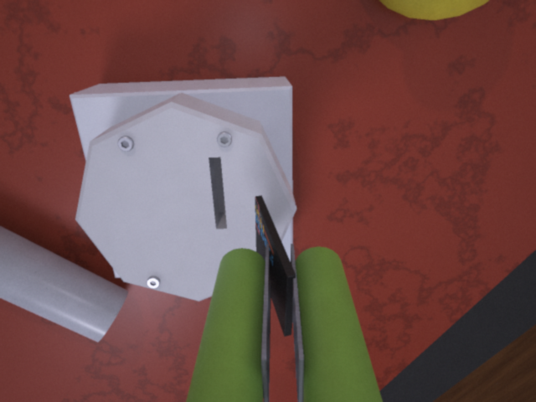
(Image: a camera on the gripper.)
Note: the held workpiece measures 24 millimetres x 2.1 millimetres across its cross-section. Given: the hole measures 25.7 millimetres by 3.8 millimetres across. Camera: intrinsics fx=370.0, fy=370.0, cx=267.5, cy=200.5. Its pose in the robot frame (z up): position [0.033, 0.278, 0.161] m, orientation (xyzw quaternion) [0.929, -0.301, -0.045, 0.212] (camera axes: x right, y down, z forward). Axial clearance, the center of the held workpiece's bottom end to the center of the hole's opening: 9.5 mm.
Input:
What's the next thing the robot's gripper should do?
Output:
Swing the held workpiece's tail end 14° left and 11° closer to the camera, pivoting on its leading end. Move the held workpiece 13.6 mm left and 5.6 mm closer to the camera. Then push it straight in.

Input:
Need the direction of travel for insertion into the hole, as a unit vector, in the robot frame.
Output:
[0.00, 0.00, -1.00]

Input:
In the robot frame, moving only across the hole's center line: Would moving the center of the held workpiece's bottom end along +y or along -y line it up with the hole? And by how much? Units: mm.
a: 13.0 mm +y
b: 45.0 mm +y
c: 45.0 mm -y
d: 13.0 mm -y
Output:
a

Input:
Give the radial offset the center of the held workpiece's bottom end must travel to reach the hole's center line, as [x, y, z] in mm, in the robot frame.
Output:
[-6.7, 13.0, 0.0]

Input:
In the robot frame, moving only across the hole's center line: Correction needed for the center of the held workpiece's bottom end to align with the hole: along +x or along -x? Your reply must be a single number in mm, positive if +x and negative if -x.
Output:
-6.7

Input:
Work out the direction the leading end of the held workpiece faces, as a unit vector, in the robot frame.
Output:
[-0.06, 0.30, -0.95]
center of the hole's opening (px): (218, 194)
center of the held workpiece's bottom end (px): (258, 226)
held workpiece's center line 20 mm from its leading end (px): (276, 272)
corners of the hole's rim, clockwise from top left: (208, 157), (220, 157), (227, 228), (216, 229)
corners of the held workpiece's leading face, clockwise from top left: (254, 195), (261, 194), (262, 252), (256, 253)
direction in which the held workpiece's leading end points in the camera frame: [-0.26, -0.59, 0.77]
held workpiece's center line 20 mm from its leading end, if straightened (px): (260, 262)
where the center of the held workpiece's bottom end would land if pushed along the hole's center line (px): (258, 212)
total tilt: 18°
